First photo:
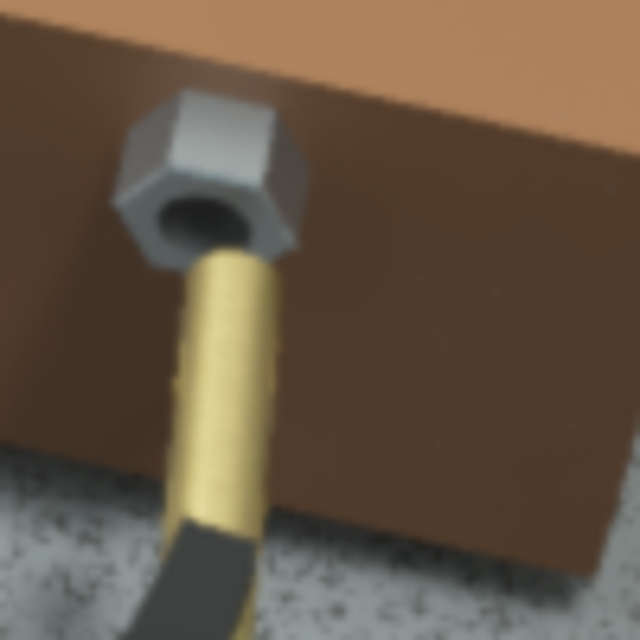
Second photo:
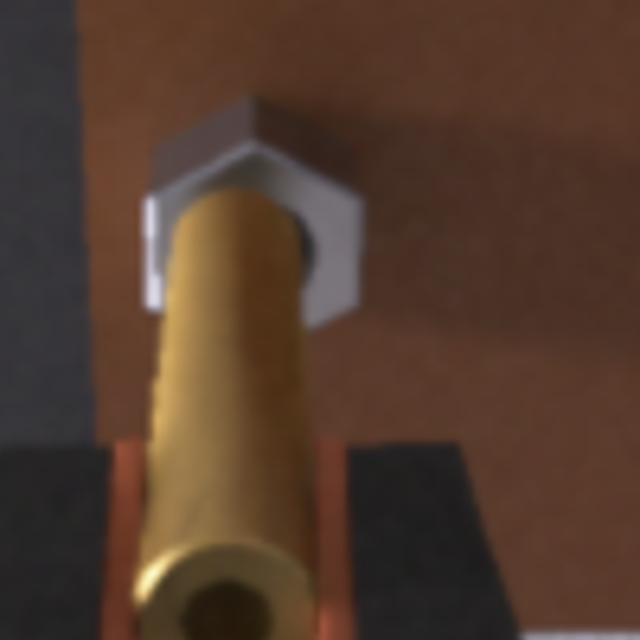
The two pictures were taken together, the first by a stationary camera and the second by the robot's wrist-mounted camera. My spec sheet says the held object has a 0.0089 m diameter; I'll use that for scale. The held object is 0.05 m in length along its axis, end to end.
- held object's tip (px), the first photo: [234, 283]

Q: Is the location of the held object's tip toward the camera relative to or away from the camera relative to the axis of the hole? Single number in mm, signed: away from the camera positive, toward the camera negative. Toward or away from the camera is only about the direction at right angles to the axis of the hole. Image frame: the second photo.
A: -3.8
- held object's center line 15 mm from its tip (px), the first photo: [223, 412]
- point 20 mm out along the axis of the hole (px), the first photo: [170, 394]
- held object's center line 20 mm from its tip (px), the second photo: [234, 367]
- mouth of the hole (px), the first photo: [204, 227]
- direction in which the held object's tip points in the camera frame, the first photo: [0.15, -0.66, 0.73]
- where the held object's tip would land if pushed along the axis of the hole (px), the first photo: [245, 228]
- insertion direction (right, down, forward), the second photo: [-0.03, -0.47, 0.88]
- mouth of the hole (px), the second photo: [254, 255]
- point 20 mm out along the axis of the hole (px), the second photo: [255, 392]

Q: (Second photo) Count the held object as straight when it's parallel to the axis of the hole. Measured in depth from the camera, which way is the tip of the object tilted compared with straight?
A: Away from the camera

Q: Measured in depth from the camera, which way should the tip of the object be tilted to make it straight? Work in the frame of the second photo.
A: Toward the camera
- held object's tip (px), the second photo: [237, 249]
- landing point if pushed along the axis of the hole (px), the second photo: [237, 208]
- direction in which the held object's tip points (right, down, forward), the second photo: [-0.03, -0.39, 0.92]
